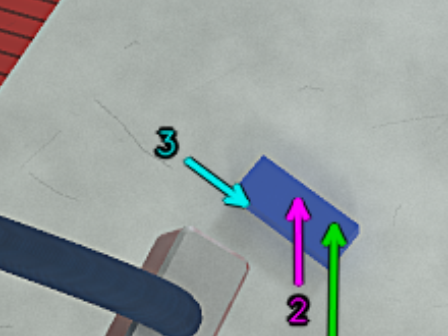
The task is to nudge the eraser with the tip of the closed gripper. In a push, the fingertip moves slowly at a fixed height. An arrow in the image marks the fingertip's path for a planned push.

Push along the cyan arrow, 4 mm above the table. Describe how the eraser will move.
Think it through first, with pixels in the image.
The push goes from [188, 161] to [245, 203].
In the image, it goes mostly right.
The center of mass is at [296, 212].
The push's line passes below the center of mass.
Pushing right, below the center of mass, turns it counterclockwise.
Answer: It slides, and turns counterclockwise by about 5° (seen from above).
